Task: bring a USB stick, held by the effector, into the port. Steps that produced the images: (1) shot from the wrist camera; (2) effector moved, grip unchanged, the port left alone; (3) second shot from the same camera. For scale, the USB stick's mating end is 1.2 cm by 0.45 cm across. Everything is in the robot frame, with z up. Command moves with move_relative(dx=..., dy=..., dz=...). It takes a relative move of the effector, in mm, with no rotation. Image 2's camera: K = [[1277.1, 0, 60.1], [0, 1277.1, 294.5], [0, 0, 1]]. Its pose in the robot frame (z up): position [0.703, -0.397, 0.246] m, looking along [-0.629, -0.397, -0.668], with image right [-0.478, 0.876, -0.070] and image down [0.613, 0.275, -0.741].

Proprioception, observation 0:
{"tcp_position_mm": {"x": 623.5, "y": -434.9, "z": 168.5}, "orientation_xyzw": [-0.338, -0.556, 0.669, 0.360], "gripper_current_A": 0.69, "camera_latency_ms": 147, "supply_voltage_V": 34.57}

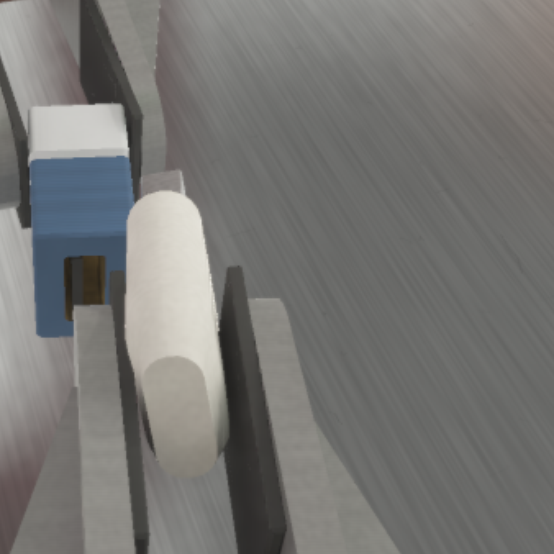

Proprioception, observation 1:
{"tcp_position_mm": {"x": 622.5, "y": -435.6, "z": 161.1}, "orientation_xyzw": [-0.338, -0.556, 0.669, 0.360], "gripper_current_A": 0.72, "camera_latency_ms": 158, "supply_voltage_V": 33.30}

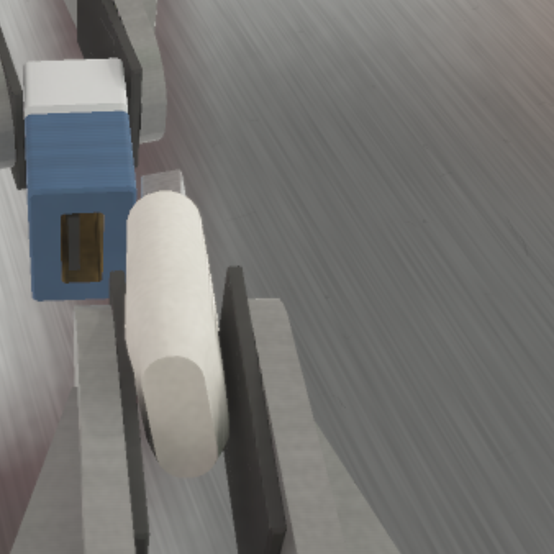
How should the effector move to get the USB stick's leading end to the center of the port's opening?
move_relative(dx=0.3, dy=-11.5, dz=-7.8)
